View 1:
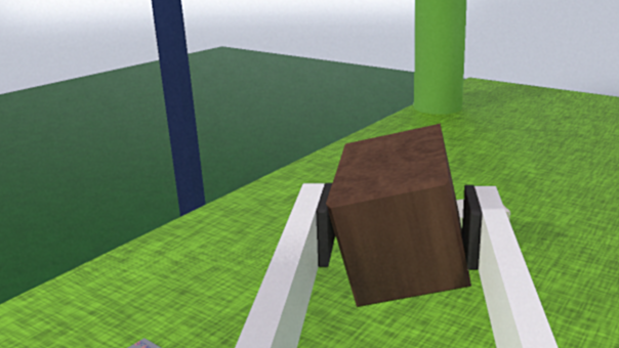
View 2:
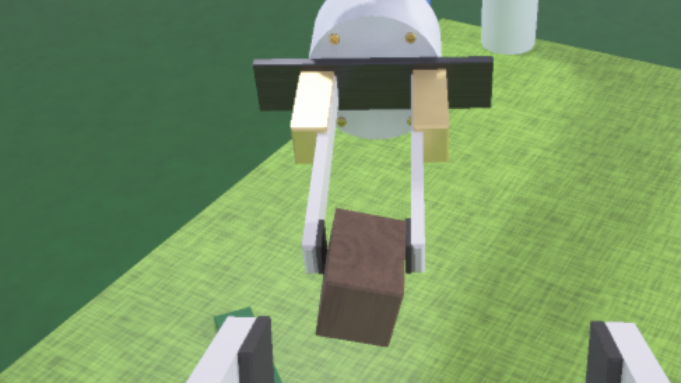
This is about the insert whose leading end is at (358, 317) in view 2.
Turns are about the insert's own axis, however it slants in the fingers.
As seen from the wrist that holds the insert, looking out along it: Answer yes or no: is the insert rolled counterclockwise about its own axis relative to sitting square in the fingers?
Yes
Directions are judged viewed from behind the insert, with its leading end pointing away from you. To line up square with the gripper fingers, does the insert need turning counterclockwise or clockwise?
Clockwise
